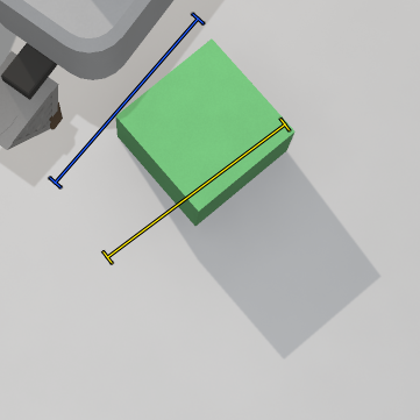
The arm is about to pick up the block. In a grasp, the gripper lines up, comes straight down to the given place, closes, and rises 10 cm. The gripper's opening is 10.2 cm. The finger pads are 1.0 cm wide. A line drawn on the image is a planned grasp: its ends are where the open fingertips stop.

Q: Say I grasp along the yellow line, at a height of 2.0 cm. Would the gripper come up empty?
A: No
